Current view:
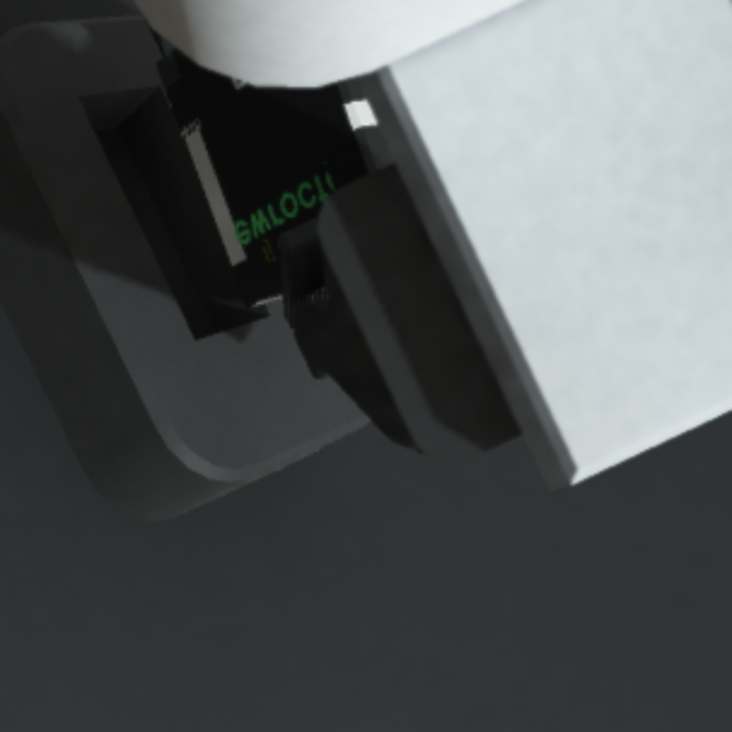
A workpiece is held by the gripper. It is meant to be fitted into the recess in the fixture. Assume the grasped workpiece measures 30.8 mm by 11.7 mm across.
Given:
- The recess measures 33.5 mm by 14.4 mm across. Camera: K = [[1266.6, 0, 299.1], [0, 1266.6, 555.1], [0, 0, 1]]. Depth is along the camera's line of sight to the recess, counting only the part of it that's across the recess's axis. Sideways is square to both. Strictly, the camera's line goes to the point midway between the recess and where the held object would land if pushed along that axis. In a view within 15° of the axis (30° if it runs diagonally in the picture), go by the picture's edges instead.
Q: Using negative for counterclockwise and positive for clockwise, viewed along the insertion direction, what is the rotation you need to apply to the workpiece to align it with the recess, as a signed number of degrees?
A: -2°

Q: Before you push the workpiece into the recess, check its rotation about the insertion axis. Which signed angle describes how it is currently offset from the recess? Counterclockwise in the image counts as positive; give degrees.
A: -2°

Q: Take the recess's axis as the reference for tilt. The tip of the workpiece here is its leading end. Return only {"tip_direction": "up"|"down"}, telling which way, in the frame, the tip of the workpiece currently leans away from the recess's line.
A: {"tip_direction": "up"}

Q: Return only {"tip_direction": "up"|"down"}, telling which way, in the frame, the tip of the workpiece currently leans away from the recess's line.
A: {"tip_direction": "up"}

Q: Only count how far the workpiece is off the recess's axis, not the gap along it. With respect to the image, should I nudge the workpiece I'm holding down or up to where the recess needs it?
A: up

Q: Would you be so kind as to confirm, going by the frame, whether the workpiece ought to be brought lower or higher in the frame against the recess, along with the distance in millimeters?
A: Higher, 1.7 mm

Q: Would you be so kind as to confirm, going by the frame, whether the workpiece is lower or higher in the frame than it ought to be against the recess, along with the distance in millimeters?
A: Lower, 1.7 mm

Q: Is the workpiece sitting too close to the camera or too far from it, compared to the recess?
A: Too far

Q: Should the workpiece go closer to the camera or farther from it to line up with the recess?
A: Closer

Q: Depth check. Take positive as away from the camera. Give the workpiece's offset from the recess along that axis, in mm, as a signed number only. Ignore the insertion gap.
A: +0.7
